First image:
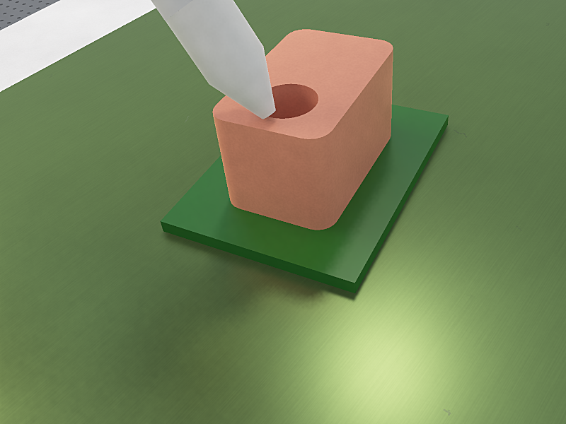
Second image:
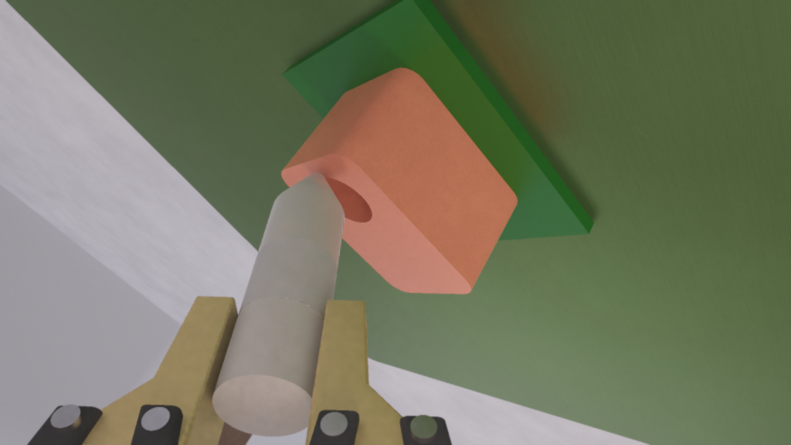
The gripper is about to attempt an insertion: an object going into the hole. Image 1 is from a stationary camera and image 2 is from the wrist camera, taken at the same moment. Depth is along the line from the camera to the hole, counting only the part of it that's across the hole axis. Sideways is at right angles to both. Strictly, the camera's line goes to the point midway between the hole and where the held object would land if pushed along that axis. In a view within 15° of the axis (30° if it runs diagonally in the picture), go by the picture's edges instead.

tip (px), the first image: (268, 114)
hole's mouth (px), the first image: (286, 100)
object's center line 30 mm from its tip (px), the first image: (212, 30)
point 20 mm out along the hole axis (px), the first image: (280, 43)
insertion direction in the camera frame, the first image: [0.09, 0.74, 0.67]
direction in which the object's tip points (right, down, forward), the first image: [0.55, 0.78, 0.29]
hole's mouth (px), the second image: (343, 200)
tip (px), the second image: (316, 179)
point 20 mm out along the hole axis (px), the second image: (307, 250)
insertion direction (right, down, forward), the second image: [0.48, -0.75, 0.45]
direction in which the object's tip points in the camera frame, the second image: [0.02, -0.62, 0.79]
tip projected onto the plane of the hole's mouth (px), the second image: (319, 175)
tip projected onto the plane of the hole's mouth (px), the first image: (269, 118)
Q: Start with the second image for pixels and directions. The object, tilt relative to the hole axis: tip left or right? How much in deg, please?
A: left, 14°
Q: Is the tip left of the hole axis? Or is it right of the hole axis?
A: left
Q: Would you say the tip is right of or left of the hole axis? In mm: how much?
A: left, 10.3 mm
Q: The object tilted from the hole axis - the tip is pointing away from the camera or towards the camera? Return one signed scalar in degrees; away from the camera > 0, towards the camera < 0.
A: 32
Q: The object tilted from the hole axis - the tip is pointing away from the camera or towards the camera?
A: away
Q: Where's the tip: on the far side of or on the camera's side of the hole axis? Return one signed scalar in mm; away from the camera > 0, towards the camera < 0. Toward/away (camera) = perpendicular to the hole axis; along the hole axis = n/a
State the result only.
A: -4.1
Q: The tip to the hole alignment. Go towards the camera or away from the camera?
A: away
